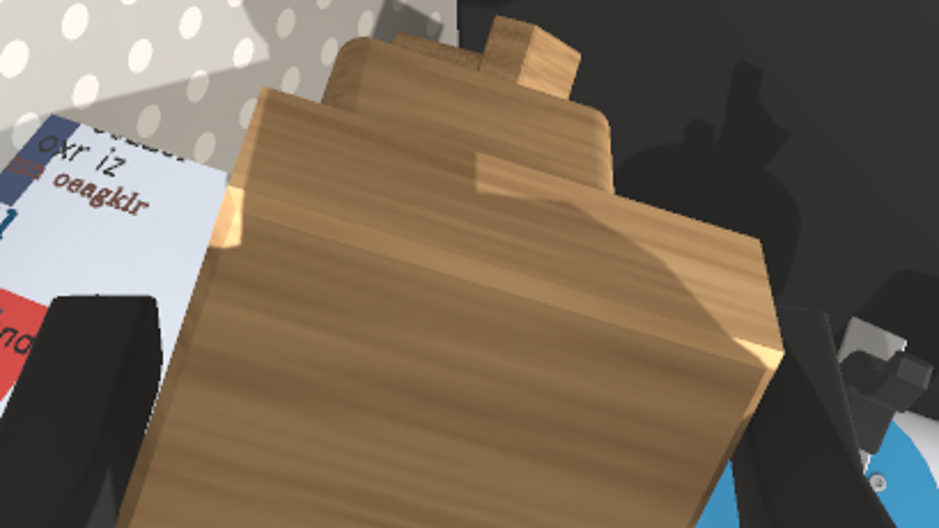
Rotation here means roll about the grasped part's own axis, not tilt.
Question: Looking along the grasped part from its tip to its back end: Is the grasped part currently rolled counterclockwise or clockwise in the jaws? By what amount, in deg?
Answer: counterclockwise, 19°
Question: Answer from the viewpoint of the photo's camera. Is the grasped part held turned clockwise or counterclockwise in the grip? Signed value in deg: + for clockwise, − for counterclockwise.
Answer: 19
